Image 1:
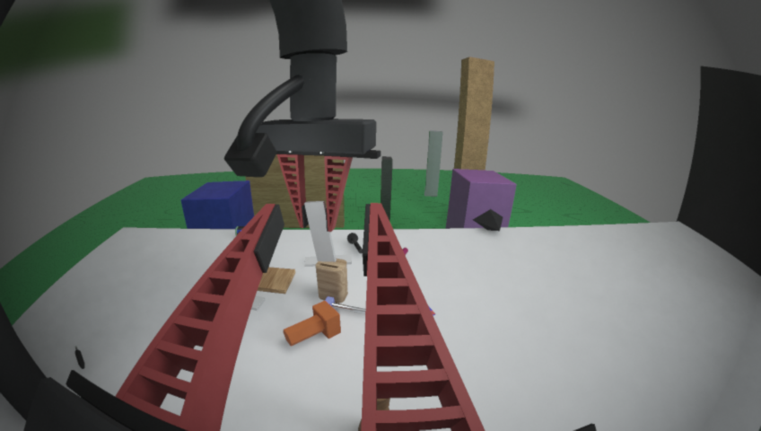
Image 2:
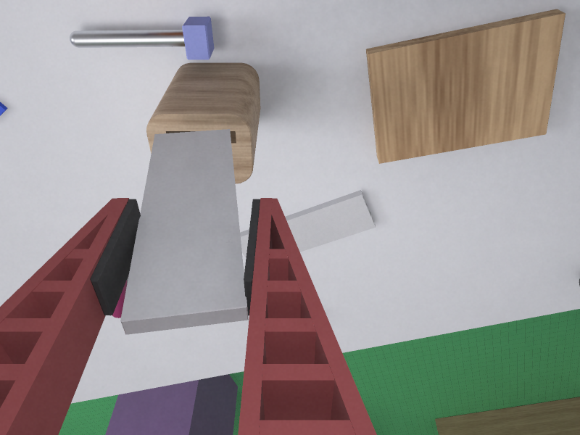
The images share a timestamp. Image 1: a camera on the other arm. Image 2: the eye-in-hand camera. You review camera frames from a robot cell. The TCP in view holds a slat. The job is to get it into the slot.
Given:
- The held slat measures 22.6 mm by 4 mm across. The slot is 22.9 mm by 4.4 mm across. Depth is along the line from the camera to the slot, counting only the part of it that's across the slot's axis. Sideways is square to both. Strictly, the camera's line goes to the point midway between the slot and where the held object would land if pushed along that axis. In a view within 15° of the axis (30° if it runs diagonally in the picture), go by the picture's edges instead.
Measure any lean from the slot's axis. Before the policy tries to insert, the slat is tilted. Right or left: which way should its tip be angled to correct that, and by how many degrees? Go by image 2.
Right, 8 degrees
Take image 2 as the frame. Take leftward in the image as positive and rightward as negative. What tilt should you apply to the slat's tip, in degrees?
-8°
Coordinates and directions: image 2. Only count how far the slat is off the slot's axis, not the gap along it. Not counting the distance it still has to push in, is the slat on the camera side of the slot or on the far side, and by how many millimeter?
On the camera side, 4.7 mm.
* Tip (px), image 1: (326, 260)
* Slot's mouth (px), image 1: (328, 265)
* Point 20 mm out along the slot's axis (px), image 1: (327, 251)
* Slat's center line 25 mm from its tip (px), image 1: (322, 241)
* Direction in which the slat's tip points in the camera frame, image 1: [0.12, 0.93, 0.35]
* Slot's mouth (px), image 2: (201, 137)
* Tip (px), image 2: (193, 137)
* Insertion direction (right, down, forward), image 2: [0.00, -0.62, 0.79]
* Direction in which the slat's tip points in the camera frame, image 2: [-0.15, -0.61, 0.78]
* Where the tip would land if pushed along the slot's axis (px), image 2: (198, 122)
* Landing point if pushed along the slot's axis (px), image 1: (327, 268)
